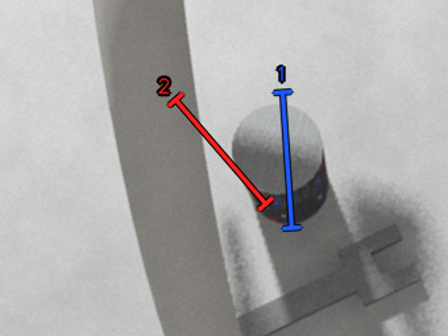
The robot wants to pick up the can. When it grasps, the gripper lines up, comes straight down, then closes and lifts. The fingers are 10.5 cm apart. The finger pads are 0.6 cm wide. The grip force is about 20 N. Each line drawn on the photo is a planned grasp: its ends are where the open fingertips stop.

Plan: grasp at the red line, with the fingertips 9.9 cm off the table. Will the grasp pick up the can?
No.
